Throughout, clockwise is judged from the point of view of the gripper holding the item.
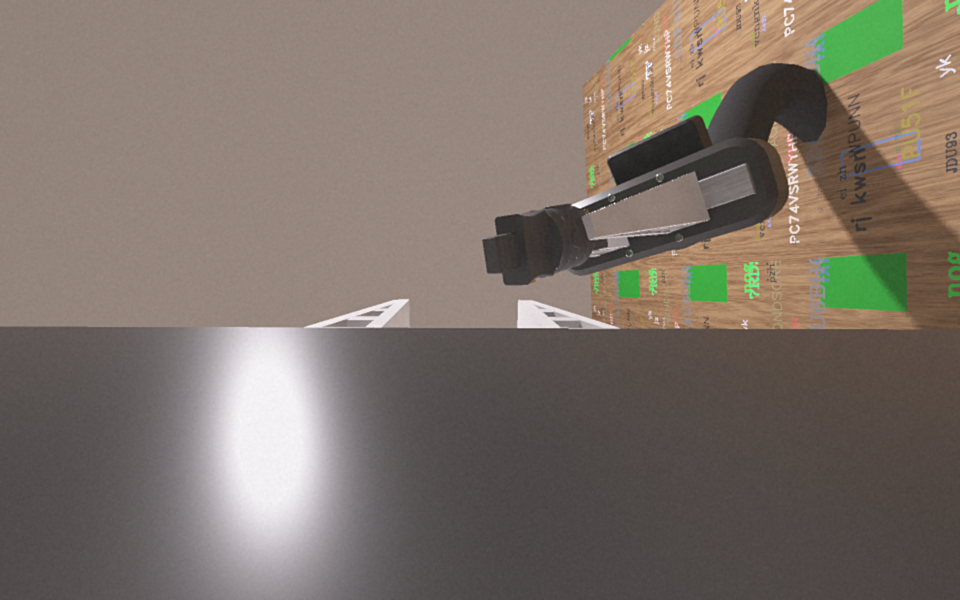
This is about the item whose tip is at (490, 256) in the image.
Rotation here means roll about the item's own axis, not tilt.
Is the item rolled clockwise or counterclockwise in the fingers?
Counterclockwise

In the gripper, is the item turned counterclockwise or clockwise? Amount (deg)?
Counterclockwise, 13°

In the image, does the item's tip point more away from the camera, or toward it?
Toward
